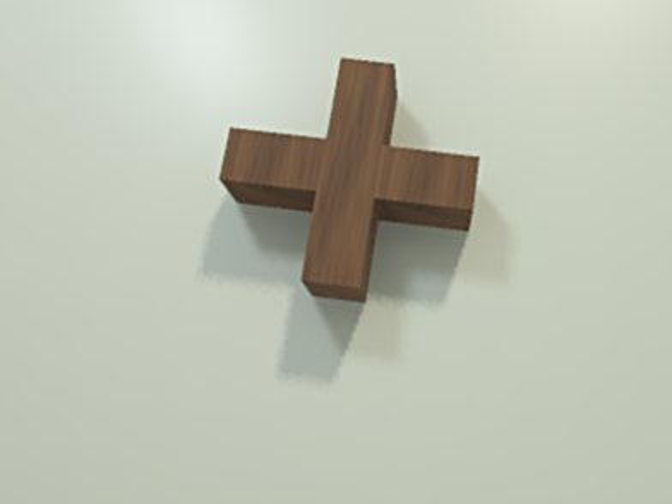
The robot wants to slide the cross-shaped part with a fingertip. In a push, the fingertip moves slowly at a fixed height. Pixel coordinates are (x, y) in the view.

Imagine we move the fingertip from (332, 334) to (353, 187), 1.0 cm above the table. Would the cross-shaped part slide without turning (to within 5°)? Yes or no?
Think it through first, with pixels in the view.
In the view, it goes mostly up.
The center of mass is at (353, 180).
The push's line passes through the center of mass.
Pushing up, through the center of mass, slides it with almost no turn.
Answer: Yes
